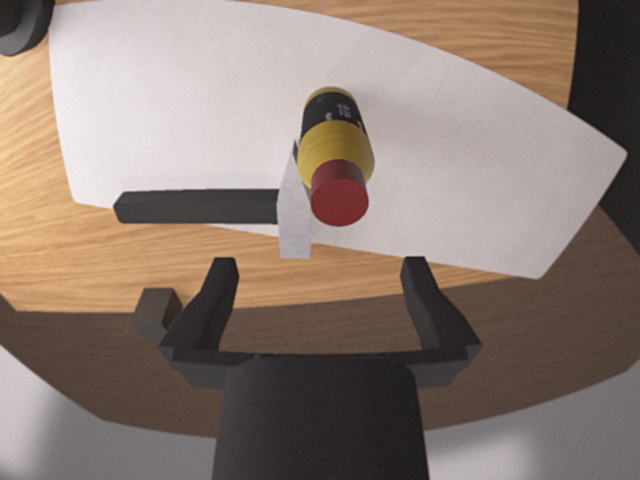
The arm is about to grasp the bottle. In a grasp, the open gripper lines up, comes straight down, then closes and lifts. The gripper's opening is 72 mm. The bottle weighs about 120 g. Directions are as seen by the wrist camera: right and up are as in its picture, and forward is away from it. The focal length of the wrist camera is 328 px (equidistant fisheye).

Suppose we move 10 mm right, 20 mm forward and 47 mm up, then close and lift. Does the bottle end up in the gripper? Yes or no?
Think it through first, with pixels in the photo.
Open fingertips: (267, 171) and (409, 171)
Their height above the table: 113 mm
Way in: clear.
The fingers overlap it by 17 mm from their tips.
Width at the pads: 26 mm
Once gripped, the pads press on it about 15° from head-on.
Weight: about 120 g
Center of mass: (333, 140), 9 mm horizontally from the middle of where it's gripped
The pads can hold that.
Answer: Yes
